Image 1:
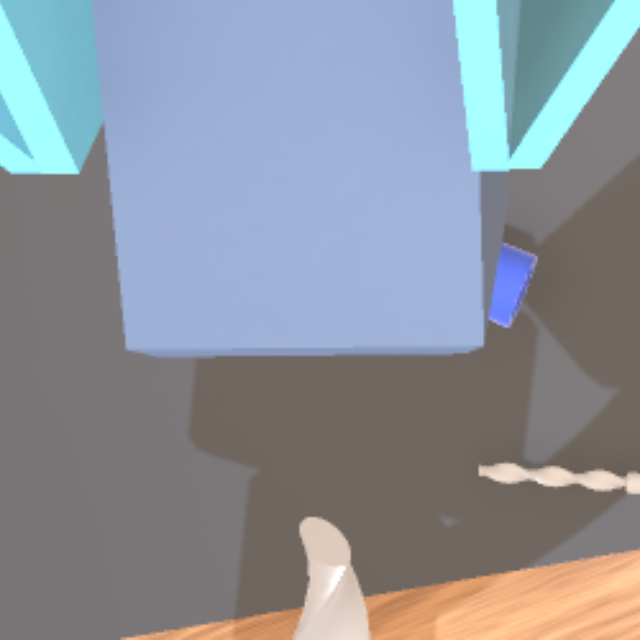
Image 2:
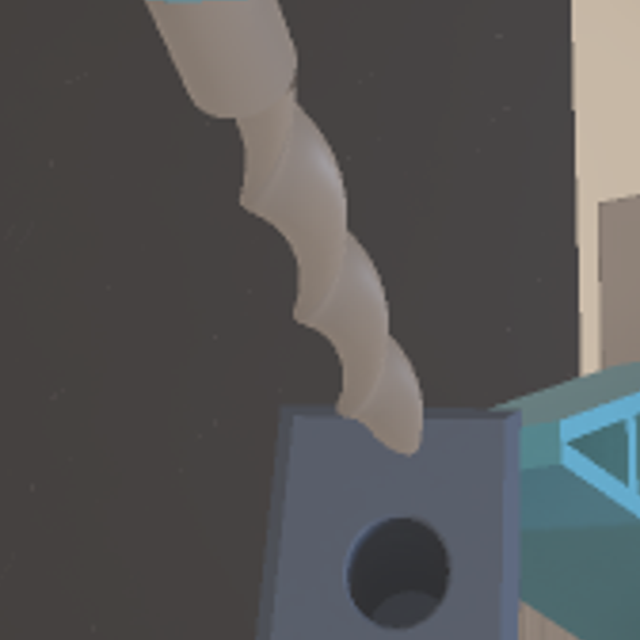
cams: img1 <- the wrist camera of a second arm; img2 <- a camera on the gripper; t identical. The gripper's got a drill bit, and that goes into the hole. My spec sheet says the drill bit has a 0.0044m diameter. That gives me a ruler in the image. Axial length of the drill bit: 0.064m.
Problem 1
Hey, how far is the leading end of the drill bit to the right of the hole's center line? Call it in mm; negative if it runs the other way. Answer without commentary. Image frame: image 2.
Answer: +0.9

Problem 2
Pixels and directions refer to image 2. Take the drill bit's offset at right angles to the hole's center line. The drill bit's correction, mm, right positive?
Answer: -0.9 mm

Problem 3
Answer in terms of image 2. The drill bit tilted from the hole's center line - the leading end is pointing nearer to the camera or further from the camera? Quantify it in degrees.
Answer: 3° nearer

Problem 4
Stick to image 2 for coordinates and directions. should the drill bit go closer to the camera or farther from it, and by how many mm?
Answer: closer to the camera, 3.1 mm

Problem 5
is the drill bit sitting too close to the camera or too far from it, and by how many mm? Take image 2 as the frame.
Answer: too far from the camera, 3.1 mm
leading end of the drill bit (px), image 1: [325, 541]
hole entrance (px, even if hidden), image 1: [369, 290]
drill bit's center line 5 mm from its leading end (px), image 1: [328, 609]
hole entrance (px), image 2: [397, 570]
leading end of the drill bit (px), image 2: [389, 423]
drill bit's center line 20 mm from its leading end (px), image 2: [317, 251]
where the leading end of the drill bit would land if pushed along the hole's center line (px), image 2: [403, 514]
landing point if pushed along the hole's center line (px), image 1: [309, 291]
